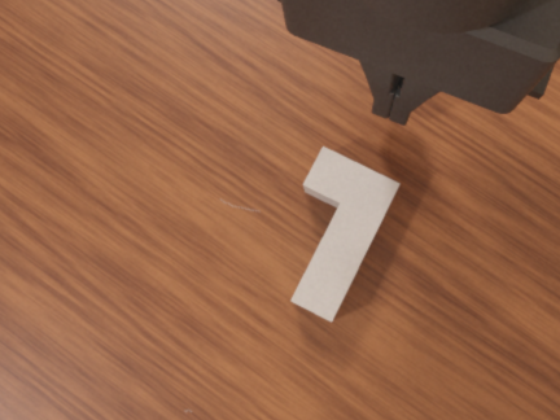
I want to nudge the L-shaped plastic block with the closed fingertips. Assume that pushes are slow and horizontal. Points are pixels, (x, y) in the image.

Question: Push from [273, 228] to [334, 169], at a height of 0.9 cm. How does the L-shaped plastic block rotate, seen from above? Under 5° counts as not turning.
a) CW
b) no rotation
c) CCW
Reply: a
